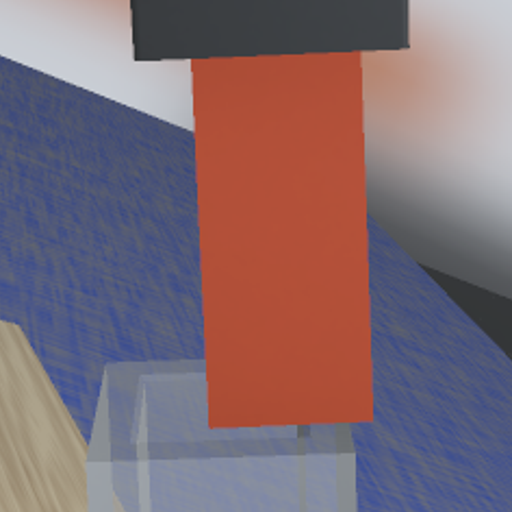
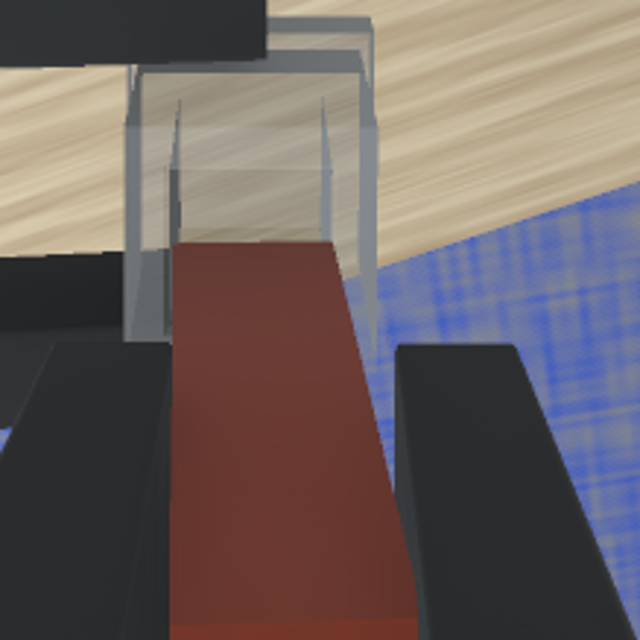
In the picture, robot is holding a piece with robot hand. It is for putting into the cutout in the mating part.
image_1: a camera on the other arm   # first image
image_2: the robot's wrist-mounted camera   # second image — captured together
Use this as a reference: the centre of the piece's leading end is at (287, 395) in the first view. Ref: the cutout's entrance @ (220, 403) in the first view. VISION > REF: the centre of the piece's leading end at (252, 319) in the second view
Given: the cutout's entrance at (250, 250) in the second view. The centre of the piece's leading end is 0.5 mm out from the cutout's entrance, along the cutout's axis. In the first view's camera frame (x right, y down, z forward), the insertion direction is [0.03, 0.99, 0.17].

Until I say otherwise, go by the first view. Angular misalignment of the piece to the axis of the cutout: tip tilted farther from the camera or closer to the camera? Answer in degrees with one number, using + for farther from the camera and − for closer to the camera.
-2
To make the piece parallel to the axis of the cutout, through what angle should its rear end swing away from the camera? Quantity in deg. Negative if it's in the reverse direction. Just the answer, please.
-2
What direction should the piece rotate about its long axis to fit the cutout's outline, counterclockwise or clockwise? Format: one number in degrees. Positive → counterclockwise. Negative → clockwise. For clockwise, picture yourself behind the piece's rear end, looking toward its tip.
0
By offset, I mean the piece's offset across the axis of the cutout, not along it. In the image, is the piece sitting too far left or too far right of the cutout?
Right
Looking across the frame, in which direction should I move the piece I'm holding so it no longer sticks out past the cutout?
To the left.
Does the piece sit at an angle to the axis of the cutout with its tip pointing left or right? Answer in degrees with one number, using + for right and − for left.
1
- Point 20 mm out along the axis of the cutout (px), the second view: (251, 342)
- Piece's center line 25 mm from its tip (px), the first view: (275, 113)
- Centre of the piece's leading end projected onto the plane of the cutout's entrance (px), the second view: (252, 317)
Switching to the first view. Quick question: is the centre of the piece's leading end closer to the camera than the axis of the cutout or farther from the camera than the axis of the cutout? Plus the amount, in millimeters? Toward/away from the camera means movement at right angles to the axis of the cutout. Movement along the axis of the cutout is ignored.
Farther, 0.3 mm
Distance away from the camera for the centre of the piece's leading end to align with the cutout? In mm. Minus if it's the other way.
-0.3
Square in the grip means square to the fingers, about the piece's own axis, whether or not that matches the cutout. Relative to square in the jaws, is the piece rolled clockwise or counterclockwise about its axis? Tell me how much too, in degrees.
0°
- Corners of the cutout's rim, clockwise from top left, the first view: (144, 376), (295, 371), (304, 434), (136, 440)
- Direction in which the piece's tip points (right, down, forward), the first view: [0.05, 0.99, 0.13]
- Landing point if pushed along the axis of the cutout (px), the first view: (287, 400)
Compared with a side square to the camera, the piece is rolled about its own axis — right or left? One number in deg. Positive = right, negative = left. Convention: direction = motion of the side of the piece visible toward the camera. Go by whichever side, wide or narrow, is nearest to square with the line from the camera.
2
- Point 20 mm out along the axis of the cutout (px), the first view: (212, 181)
